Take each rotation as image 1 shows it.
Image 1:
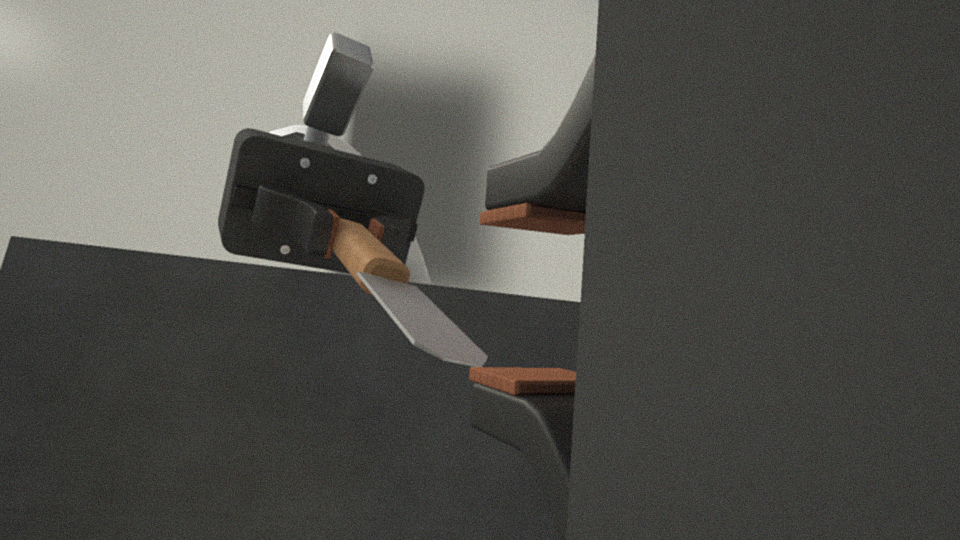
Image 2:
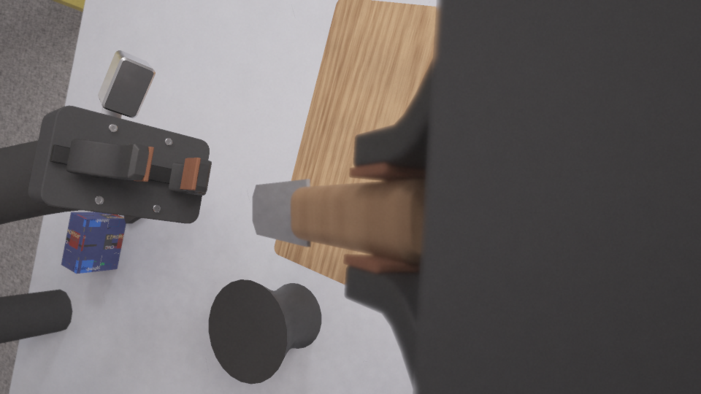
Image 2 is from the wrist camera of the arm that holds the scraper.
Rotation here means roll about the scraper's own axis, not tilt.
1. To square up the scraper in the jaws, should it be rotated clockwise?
No
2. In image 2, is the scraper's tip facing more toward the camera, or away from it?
Away
